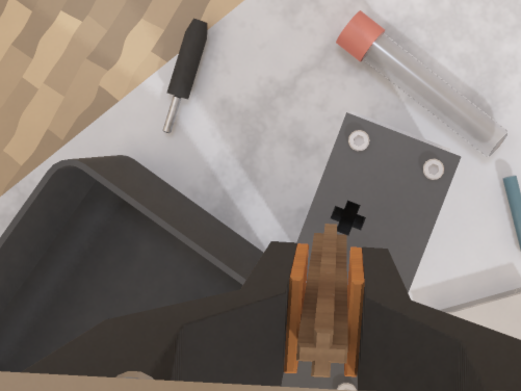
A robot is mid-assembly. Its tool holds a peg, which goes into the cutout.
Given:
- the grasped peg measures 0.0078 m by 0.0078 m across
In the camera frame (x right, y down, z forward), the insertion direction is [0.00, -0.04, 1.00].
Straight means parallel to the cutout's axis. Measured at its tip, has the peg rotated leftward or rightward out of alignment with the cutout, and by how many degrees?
Leftward, 2.8°
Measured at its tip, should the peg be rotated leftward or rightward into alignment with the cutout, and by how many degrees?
Rightward, 2.8°
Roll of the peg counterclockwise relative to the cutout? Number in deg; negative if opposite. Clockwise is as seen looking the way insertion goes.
16.7
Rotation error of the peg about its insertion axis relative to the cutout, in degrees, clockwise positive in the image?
-16.7
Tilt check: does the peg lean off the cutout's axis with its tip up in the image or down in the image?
Up
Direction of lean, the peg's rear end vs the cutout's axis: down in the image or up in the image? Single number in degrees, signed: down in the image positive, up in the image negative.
7.0
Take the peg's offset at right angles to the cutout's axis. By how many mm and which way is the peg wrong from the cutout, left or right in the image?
4.0 mm left
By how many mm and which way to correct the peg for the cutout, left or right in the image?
4.0 mm right
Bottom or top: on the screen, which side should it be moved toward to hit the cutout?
top
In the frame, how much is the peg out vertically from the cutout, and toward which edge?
4.1 mm, toward the bottom edge
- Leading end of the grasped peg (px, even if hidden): [330, 239]
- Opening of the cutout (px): [348, 218]
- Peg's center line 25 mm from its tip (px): [327, 270]
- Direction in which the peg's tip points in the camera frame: [-0.05, -0.16, 0.99]
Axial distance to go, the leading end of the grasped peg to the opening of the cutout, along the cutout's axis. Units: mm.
Hard to tell when looking along the axis: probably 2 to 22 mm. A side view would help.
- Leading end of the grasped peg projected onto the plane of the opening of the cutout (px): [332, 234]
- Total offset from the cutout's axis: 5.7 mm
